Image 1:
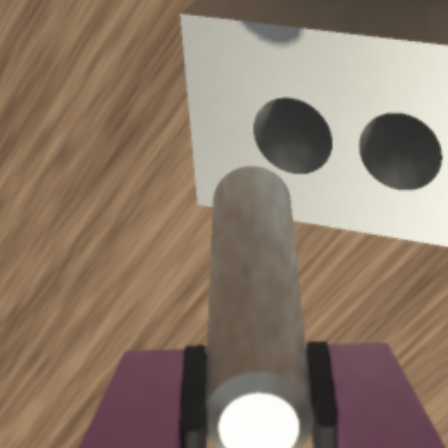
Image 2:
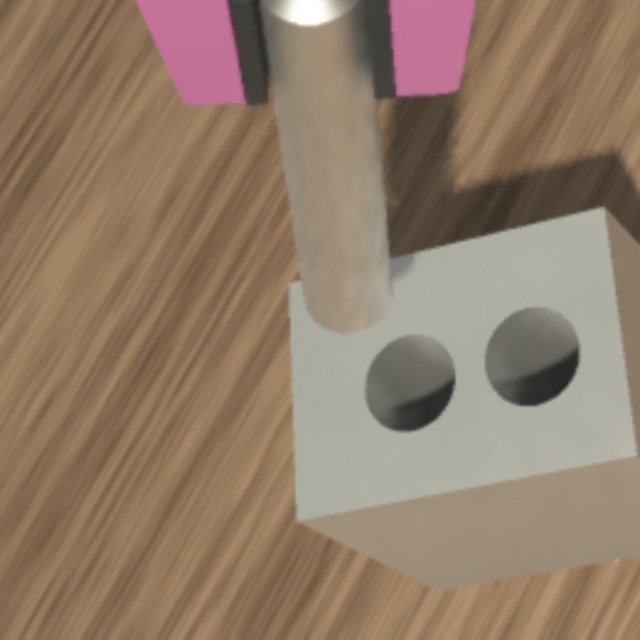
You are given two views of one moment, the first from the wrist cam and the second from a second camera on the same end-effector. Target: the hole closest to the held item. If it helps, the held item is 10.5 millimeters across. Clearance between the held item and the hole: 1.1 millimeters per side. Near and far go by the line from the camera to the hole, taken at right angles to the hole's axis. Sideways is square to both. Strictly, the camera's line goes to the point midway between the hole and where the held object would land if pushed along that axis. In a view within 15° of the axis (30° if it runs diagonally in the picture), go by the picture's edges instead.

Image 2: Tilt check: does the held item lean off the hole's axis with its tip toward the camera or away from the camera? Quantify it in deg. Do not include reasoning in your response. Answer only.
away, 11 degrees
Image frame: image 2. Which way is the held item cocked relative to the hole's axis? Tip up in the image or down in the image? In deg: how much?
down, 22 degrees
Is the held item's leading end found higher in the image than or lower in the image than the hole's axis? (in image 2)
higher
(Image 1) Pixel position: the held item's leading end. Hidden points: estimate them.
(251, 198)
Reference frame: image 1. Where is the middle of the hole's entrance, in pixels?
(292, 136)
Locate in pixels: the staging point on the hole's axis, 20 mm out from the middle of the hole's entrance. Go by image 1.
(242, 201)
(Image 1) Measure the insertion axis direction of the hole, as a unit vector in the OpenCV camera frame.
[0.35, -0.57, 0.74]
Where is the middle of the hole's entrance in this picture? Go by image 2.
(409, 382)
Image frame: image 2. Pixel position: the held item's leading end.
(348, 300)
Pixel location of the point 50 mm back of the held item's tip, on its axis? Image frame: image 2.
(317, 35)
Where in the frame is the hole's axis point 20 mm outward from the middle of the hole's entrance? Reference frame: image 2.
(340, 334)
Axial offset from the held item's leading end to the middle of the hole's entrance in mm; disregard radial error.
23.1 mm
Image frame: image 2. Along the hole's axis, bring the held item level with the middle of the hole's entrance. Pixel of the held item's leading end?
(428, 358)
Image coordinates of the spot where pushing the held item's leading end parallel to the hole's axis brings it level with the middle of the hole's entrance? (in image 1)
(309, 123)
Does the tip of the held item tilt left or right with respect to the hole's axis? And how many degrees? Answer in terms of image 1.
left, 13 degrees
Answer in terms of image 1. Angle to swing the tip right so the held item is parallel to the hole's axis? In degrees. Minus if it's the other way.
13
